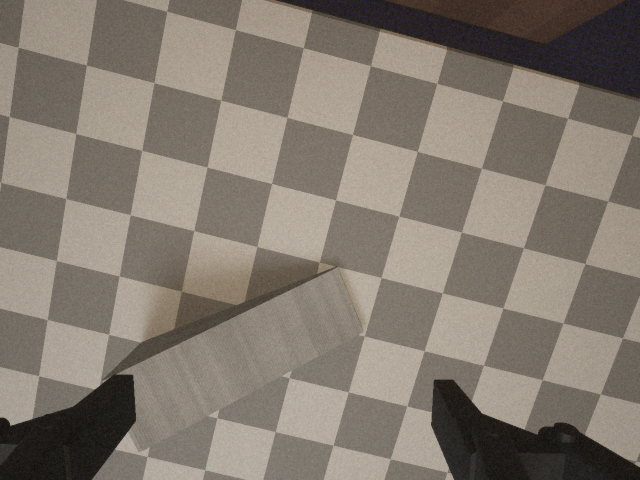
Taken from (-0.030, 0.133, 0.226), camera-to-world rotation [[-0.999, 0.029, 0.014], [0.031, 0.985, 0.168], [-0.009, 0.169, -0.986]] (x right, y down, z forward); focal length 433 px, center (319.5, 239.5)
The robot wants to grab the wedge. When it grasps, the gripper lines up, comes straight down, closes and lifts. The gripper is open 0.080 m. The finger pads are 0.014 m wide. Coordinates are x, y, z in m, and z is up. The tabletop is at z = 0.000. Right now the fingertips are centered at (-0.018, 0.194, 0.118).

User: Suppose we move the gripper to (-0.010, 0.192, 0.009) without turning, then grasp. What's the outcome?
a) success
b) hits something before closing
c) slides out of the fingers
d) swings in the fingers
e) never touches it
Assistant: c

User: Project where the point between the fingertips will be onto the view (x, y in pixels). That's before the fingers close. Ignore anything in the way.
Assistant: (286, 283)

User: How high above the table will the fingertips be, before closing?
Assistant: 0.009 m

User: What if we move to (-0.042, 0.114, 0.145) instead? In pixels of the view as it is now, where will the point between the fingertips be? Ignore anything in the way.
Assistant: (384, 53)

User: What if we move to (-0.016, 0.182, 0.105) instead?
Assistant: (280, 336)
